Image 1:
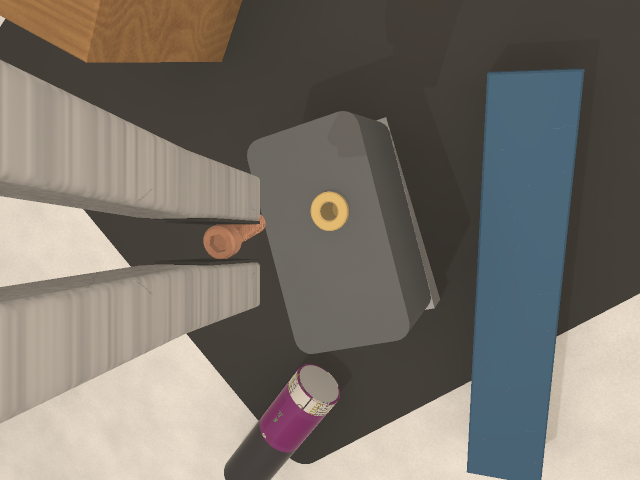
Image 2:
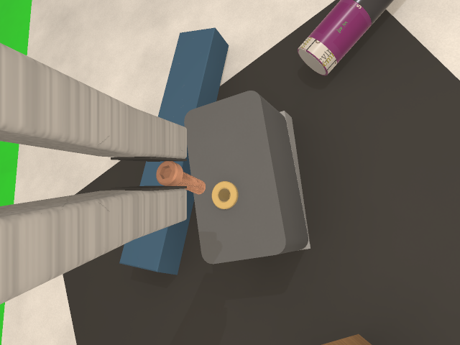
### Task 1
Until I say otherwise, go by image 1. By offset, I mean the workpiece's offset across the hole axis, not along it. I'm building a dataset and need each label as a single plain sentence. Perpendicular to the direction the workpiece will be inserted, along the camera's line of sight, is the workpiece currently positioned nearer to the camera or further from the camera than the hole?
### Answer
It is positioned further from the camera.
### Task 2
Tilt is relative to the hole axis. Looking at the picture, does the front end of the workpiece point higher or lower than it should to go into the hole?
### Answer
higher
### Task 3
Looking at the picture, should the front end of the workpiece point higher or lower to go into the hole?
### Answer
lower
